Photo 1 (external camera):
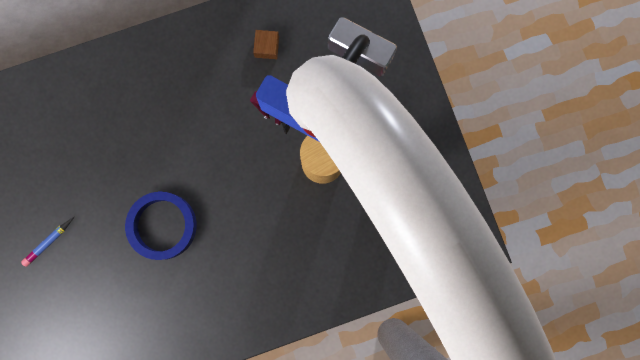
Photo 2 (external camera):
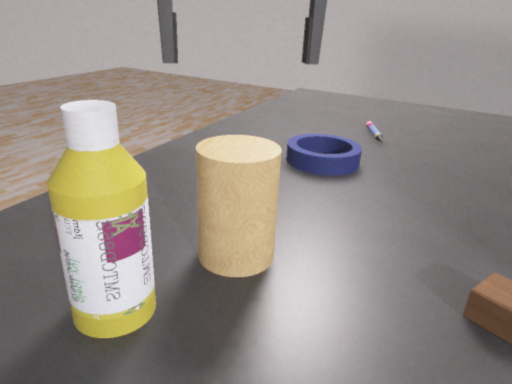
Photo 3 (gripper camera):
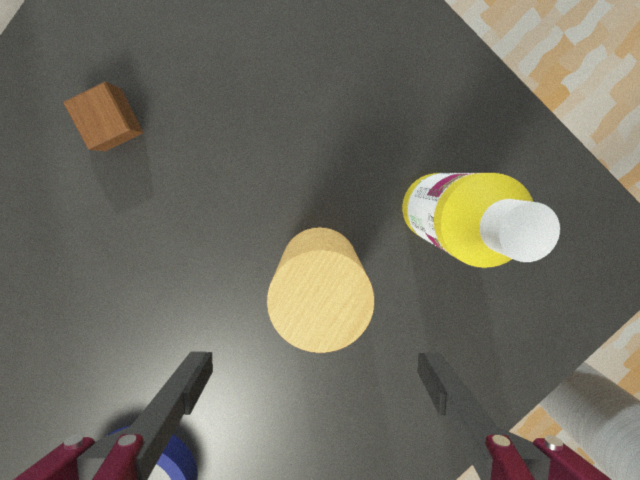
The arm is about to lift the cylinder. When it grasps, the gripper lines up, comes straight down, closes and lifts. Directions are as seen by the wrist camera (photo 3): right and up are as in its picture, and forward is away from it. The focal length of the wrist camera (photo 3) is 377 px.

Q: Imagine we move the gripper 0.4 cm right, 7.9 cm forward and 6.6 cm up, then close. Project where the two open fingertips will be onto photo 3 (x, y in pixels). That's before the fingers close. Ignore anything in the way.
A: [252, 221] and [392, 222]

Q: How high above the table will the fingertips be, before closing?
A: 6.8 cm

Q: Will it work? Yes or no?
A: No

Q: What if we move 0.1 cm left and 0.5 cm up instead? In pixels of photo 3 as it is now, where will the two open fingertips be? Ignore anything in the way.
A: [210, 350] and [415, 350]

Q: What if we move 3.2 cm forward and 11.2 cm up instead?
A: [229, 130] and [402, 132]

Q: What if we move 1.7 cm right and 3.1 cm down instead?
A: [252, 431] and [456, 431]

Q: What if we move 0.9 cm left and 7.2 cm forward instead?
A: [231, 325] and [374, 325]
